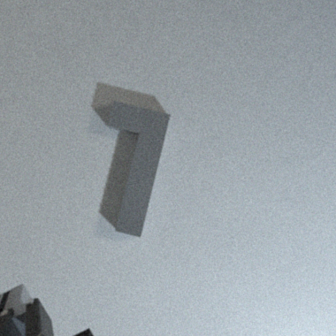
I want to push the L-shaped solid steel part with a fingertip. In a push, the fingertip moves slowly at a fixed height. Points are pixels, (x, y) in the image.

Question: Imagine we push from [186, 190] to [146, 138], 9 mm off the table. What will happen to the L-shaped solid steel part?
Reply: It slides, and turns counterclockwise by about 15° (seen from above).
